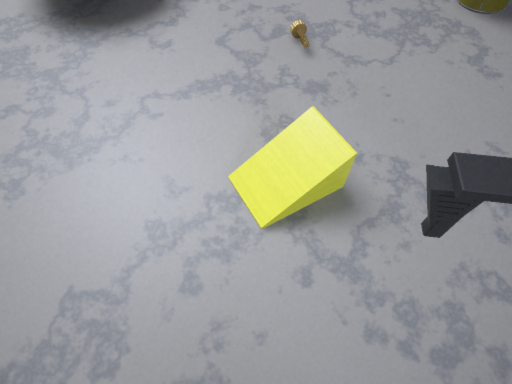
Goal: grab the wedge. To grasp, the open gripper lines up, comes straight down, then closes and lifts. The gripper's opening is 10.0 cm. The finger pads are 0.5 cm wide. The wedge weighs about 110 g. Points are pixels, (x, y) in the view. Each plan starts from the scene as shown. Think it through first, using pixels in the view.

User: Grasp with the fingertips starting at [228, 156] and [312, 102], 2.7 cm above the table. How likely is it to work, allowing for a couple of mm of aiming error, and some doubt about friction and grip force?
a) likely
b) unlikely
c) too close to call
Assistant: Way in: clear.
Between the pads: nothing. They close 0.8 cm to the side of it.
Answer: b

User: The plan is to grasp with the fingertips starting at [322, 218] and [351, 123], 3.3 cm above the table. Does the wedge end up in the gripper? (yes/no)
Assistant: Way in: clear.
The fingers overlap it by 1.4 cm from their tips.
They meet a corner or a slope.
That's too steep for friction to hold.
Answer: no
